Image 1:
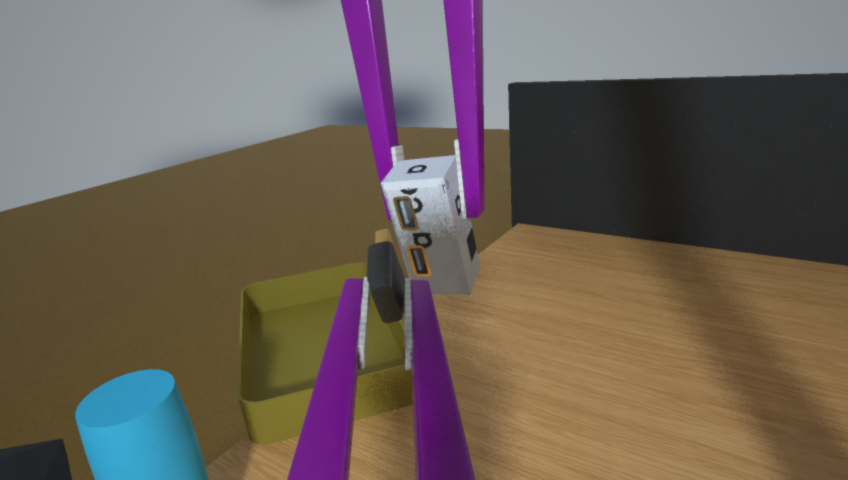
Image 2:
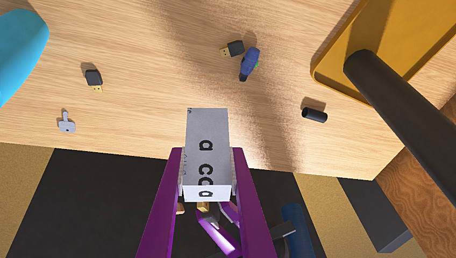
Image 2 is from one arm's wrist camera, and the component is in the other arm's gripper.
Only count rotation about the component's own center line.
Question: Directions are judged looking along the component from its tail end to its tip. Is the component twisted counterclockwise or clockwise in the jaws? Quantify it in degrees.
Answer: Counterclockwise, 17°
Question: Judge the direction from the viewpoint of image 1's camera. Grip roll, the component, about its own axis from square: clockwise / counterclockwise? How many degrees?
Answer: Counterclockwise, 17°
